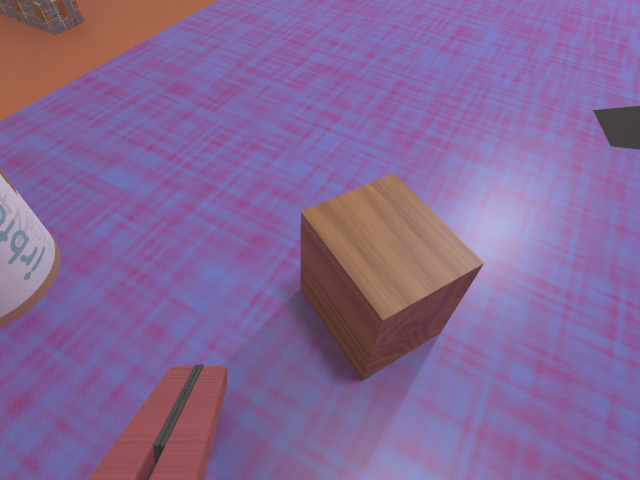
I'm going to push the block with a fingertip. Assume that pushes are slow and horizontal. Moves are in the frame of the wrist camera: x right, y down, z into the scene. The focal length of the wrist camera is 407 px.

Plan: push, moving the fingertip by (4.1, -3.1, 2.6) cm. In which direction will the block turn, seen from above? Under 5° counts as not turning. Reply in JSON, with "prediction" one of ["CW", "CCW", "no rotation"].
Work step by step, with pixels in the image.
The push goes from (199, 373) to (332, 267).
In the image, it goes mostly right.
The center of mass is at (377, 277). Projected to the push's height, it's at (375, 285).
The push's line passes above the center of mass.
Pushing right, above the center of mass, turns it clockwise.
Answer: {"prediction": "CW"}

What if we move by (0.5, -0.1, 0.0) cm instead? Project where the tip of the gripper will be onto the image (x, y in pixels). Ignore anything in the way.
(214, 369)

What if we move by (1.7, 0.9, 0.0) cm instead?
(255, 404)

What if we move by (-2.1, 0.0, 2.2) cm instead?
(158, 353)

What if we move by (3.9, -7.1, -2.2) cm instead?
(329, 118)

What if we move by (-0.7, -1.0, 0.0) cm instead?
(175, 342)

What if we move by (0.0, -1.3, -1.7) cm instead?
(180, 346)
